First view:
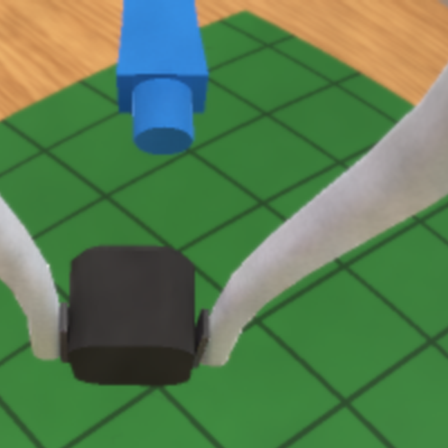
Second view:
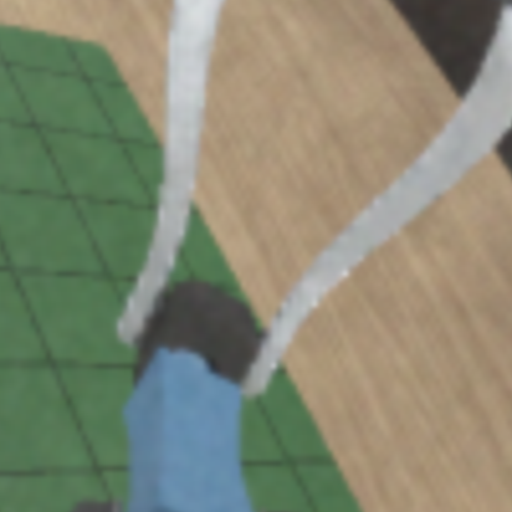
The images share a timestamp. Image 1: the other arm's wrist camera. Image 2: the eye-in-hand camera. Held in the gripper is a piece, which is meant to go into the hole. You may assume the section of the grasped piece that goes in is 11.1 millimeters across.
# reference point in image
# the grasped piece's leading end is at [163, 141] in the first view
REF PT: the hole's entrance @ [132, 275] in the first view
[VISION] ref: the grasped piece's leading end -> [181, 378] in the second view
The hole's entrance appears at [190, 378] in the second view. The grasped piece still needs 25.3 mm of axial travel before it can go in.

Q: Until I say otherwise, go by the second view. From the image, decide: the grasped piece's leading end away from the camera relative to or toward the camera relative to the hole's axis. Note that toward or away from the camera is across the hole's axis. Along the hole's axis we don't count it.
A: Toward

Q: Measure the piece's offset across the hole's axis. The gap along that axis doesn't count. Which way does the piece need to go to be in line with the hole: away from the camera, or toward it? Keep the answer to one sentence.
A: It needs to go away from the camera.

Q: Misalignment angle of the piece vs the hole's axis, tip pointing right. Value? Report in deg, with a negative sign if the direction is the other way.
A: -1

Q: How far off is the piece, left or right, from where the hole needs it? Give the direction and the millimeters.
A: 1.7 mm left

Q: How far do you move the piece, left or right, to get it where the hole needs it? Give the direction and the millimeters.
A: 1.7 mm right
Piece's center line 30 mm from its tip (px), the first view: [159, 22]
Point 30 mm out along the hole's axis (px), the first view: [133, 139]
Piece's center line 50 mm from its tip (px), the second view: [185, 493]
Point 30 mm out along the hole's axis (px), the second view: [189, 432]
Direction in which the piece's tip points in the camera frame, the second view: [0.01, -0.44, 0.90]
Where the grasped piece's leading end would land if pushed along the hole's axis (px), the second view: [183, 337]
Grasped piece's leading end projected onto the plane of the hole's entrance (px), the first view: [163, 261]
